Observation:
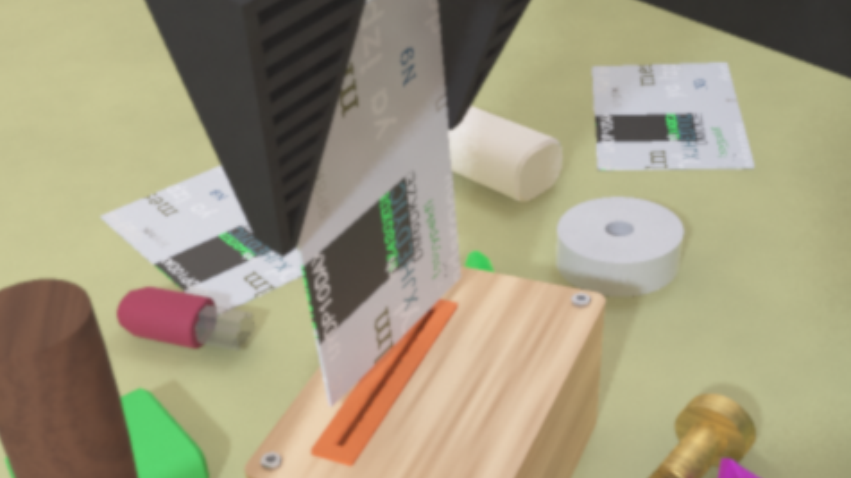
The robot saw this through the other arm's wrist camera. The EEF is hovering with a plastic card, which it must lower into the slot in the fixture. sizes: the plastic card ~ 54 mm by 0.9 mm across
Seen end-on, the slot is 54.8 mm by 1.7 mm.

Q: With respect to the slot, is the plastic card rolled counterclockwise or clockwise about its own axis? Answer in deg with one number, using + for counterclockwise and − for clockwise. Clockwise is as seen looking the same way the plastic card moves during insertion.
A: -12

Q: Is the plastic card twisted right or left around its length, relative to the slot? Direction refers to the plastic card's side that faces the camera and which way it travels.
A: left

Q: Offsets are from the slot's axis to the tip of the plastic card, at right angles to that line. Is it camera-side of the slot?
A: No.

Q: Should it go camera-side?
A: Yes.

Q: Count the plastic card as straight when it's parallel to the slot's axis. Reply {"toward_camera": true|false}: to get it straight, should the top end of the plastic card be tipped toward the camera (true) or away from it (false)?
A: {"toward_camera": false}

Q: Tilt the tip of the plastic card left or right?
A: Left

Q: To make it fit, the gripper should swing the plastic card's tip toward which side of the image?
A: Left

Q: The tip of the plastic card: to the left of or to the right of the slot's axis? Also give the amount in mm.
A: right, 2.8 mm

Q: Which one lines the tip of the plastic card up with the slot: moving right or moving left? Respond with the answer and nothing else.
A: left

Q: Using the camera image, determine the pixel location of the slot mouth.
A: (388, 371)

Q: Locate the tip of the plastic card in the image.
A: (398, 339)

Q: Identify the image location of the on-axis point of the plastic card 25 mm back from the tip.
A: (387, 258)

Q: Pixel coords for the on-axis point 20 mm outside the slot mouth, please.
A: (383, 305)

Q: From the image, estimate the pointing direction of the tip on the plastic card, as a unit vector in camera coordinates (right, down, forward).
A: [0.17, 0.74, 0.65]

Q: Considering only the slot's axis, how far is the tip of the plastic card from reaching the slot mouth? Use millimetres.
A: 5.2 mm

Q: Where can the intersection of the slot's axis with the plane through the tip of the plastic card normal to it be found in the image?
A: (387, 355)

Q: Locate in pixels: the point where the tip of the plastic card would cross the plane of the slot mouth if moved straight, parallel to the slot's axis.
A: (399, 355)
